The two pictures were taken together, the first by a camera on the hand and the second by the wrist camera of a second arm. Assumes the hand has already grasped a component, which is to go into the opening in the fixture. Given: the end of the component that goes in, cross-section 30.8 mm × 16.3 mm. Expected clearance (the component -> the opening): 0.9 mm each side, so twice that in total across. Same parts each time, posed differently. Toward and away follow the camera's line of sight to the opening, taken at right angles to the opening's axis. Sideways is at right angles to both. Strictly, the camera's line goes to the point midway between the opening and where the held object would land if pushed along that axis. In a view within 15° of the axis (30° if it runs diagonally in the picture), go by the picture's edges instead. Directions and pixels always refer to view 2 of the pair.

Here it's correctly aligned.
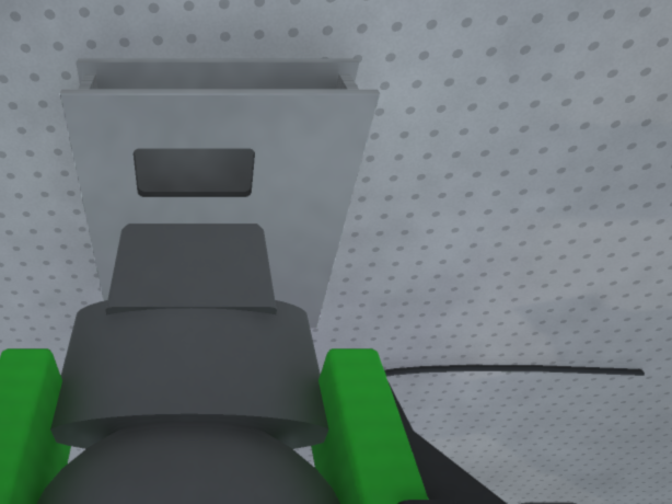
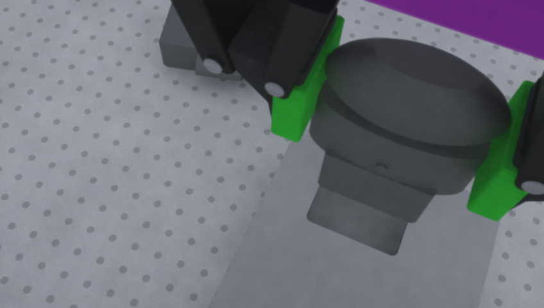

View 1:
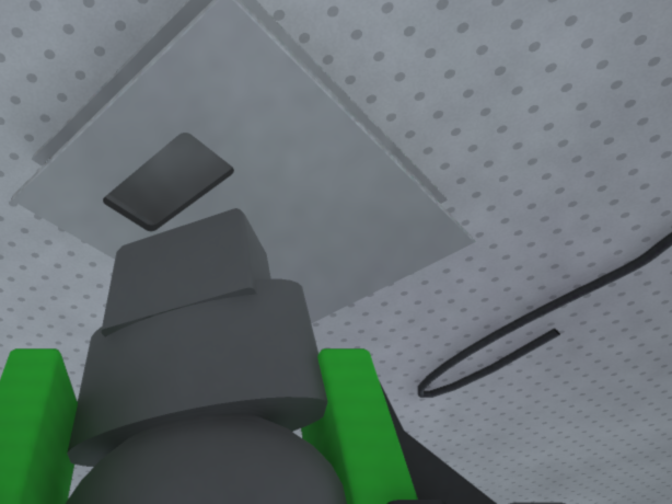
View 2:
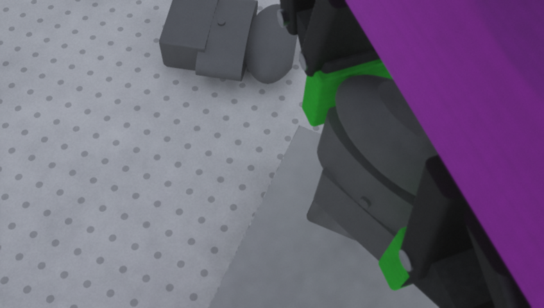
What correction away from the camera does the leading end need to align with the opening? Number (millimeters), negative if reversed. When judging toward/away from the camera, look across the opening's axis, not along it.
7.5

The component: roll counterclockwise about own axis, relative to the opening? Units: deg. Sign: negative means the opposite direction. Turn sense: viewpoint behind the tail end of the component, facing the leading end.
-21
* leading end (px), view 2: (365, 217)
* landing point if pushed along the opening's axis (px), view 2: (355, 236)

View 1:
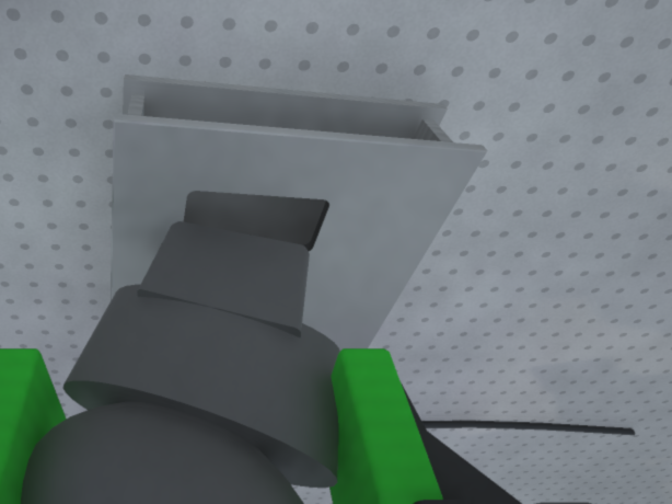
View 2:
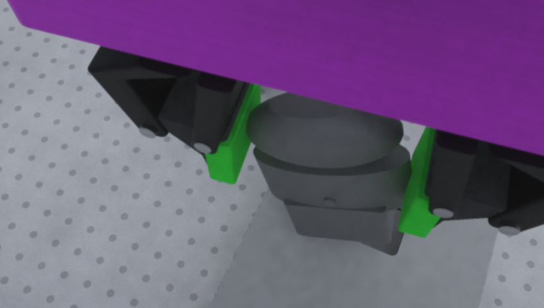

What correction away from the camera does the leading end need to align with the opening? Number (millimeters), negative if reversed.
5.6

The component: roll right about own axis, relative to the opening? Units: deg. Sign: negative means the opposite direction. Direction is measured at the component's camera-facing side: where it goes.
10
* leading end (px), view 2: (346, 219)
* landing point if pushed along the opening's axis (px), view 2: (344, 225)

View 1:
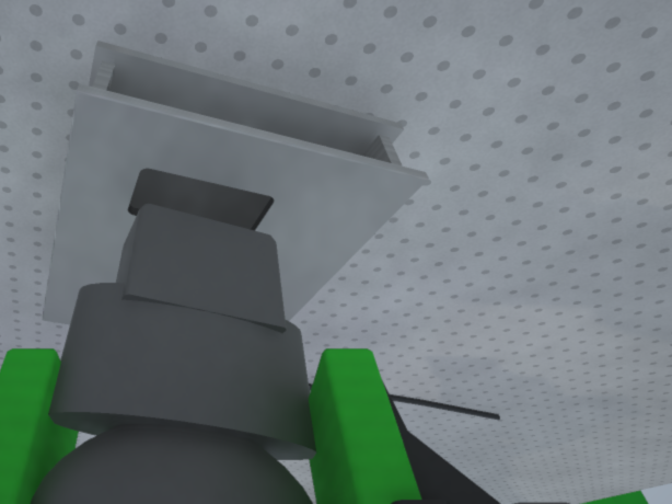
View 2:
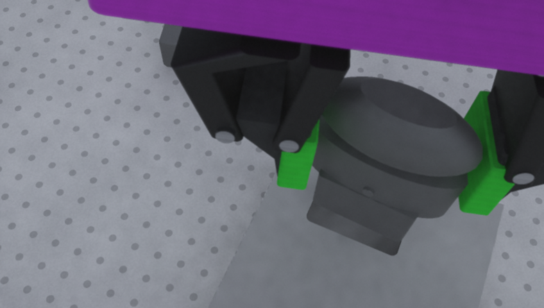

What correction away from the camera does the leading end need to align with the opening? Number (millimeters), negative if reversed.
-0.5

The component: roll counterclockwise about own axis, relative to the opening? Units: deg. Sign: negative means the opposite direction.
-3
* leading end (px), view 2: (364, 202)
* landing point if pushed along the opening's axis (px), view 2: (358, 214)
